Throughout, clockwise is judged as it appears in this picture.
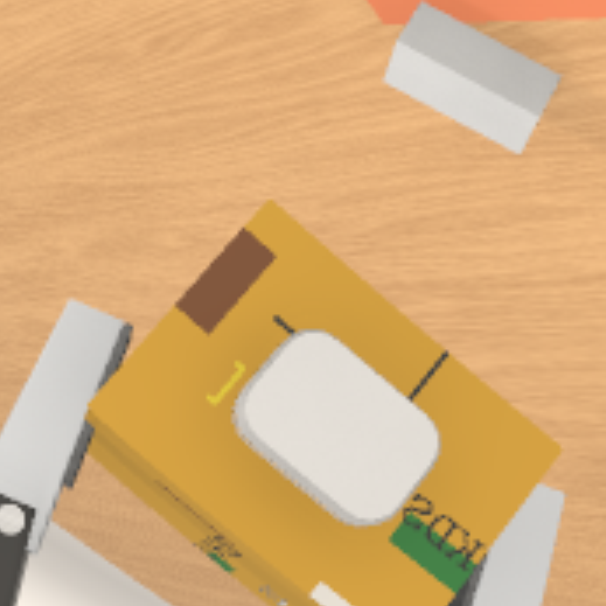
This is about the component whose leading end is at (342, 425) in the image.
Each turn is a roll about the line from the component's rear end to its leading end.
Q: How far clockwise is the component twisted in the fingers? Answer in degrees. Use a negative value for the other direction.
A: 19
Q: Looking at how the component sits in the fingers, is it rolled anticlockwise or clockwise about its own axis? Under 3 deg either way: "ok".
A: Clockwise
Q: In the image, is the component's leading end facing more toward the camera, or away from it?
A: Toward
